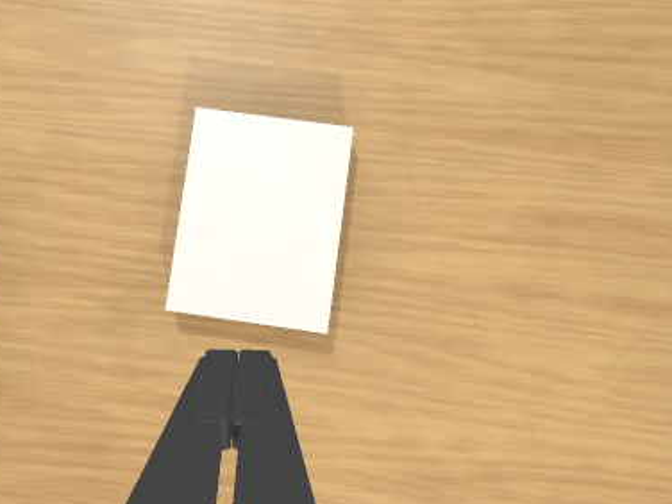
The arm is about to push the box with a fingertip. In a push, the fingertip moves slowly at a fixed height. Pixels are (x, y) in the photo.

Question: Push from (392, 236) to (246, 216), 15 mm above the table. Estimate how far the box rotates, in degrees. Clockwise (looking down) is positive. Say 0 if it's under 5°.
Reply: 0
